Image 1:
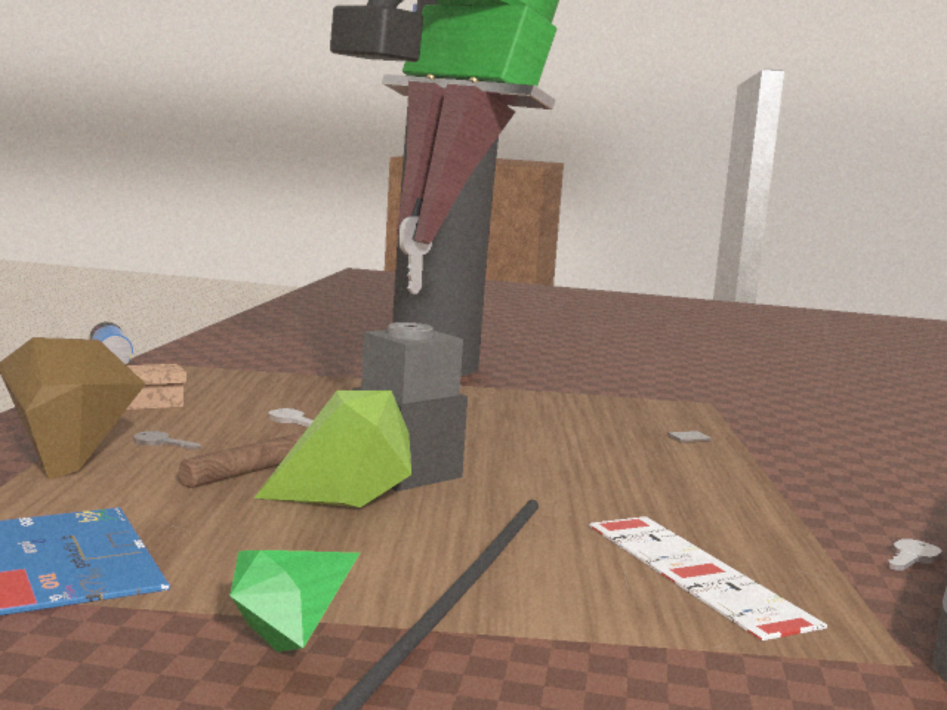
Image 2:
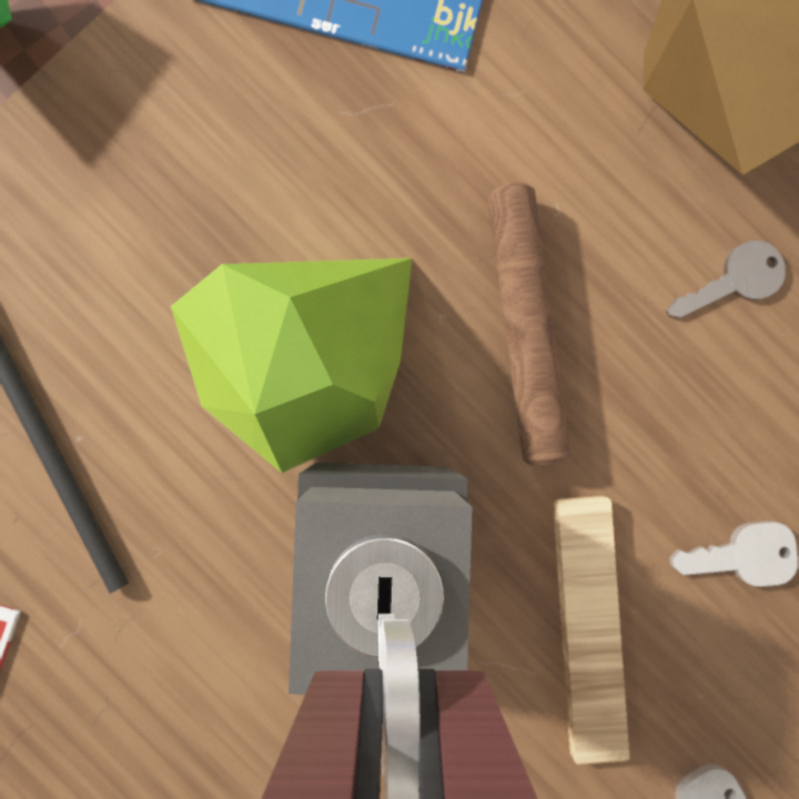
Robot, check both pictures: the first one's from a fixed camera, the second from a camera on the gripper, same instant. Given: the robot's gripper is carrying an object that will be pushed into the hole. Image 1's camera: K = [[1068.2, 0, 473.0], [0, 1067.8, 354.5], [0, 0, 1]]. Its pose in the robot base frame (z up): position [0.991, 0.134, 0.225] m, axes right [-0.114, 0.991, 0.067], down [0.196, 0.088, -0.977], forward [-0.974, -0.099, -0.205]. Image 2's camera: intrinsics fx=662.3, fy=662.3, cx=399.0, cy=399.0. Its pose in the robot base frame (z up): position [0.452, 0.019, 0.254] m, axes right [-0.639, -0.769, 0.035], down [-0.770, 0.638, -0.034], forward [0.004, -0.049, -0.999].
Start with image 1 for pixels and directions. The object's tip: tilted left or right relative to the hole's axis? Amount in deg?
1 degree right
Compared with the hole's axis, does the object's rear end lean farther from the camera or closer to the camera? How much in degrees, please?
2 degrees farther
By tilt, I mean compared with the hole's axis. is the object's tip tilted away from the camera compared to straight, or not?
no
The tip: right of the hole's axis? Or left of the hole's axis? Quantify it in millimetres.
0.6 mm right
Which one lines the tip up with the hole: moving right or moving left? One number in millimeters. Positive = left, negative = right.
0.6
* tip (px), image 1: (413, 293)
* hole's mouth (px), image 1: (410, 326)
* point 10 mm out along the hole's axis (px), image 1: (411, 308)
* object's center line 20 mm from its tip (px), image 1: (415, 256)
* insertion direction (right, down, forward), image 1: [-0.07, 0.98, 0.20]
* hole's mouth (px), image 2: (384, 598)
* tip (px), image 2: (385, 630)
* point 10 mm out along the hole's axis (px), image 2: (385, 612)
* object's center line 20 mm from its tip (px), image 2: (392, 674)
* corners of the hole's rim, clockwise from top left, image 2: (378, 576), (392, 577), (390, 619), (376, 619)
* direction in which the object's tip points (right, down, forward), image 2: [-0.07, 0.02, 1.00]
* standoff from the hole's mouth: 18.1 mm
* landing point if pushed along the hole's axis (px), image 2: (384, 602)
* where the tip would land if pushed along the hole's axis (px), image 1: (411, 326)
